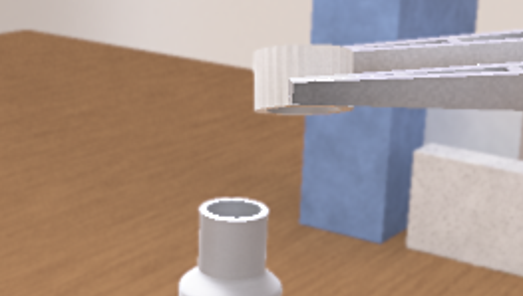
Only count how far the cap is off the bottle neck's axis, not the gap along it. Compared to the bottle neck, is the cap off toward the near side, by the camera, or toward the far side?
Toward the near side, 10.4 mm.

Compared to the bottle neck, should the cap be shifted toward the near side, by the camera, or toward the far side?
Toward the far side, 10.4 mm.

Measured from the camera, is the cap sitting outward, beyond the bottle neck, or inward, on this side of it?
Inward

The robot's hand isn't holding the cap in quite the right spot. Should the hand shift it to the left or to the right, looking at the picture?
It should shift it to the left.

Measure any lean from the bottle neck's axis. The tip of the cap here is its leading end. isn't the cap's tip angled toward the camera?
yes

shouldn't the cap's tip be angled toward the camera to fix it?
no

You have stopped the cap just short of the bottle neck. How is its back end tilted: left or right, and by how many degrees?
Left, 4°
